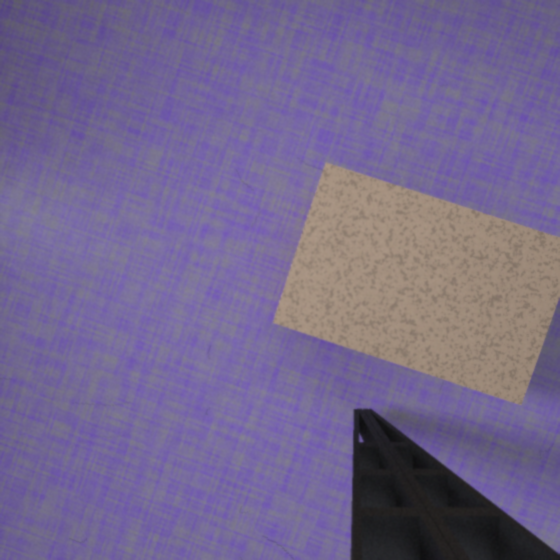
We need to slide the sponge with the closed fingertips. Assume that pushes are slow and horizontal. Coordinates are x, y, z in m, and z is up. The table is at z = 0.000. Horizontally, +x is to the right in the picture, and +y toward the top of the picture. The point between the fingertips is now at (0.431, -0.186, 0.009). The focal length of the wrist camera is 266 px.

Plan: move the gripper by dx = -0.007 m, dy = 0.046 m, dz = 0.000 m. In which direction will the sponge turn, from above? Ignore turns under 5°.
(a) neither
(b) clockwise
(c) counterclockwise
b

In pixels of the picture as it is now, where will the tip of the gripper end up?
(347, 311)

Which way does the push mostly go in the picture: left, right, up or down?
up

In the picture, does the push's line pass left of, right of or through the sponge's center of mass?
Left of it

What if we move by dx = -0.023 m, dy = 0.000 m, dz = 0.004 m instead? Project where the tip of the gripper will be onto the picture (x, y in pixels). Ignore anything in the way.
(310, 422)

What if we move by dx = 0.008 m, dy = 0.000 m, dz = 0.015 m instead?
(395, 441)
